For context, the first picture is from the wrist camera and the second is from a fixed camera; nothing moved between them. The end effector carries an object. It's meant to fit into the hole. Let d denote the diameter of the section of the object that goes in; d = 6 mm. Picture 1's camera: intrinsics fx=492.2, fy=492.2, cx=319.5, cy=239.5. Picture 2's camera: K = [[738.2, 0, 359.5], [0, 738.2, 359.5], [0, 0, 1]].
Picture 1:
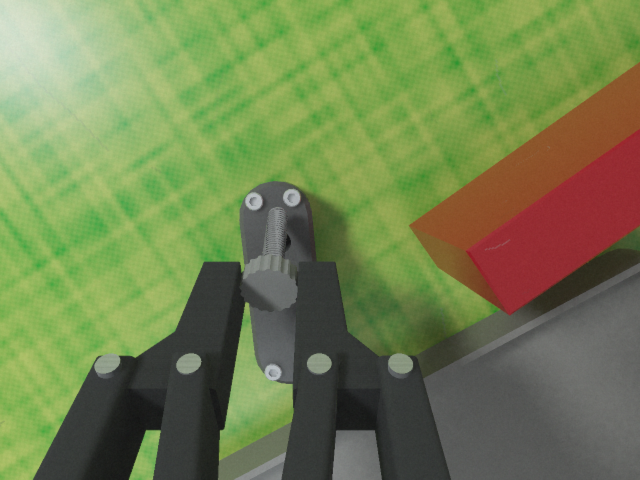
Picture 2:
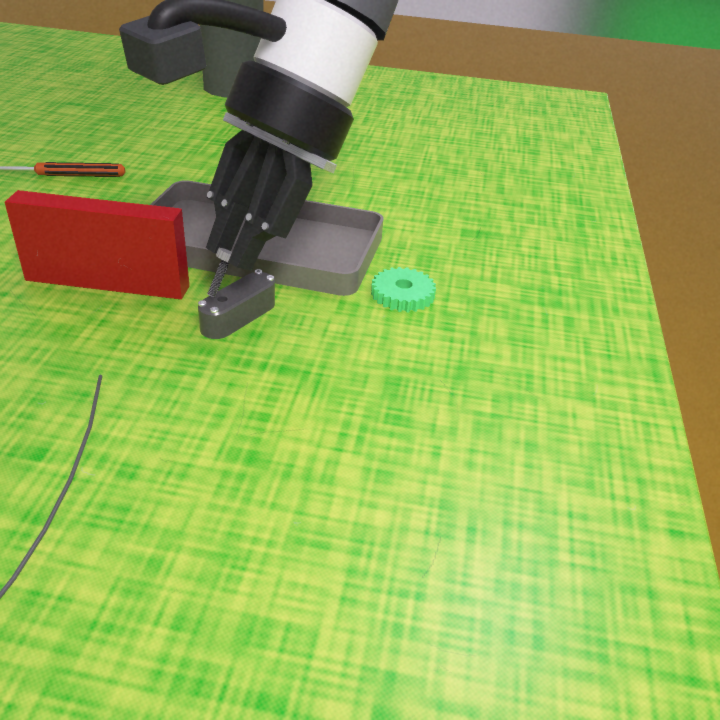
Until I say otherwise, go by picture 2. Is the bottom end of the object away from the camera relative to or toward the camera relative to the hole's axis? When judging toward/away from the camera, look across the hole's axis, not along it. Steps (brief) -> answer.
Tip at (211, 295), hole at (222, 299)
Gap along the axis ≈ 6.8 mm
Pushed straight in, it lands at (211, 304)
Its miss has a component of 4.3 px toward the camera
Scale that way ≈ 0.83 px/mm
Offset = 4.3 / 0.83 = 5.2 mm
Answer: Toward
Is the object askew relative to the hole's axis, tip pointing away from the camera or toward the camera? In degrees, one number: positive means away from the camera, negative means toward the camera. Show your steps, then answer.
If it were straight, the object would be seen about 57° from end-on
It's seen about 77° from end-on
Its back end leans 77 - 57 = 20° away from the camera, so its tip points toward the camera
Answer: -20
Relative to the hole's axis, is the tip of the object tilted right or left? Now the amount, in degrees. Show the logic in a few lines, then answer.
Tip at (211, 295)
30 mm back along its center line: (228, 254)
If it were straight, that would be at (207, 256)
The difference has a component of 20.6 px right
At about 1.57 px/mm, that's 20.6 / 1.57 = 13.1 mm
Its back end leans asin(13.1 / 30) = 26° that way, so its tip points left
Answer: 26 degrees left
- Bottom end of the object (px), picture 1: (278, 214)
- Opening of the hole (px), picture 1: (279, 242)
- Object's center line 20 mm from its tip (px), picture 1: (273, 260)
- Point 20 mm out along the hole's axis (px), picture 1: (275, 251)
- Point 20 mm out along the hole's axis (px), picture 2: (220, 273)
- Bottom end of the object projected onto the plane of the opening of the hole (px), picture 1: (279, 213)
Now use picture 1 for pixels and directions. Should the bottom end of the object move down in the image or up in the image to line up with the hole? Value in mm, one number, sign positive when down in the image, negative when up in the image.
8.9
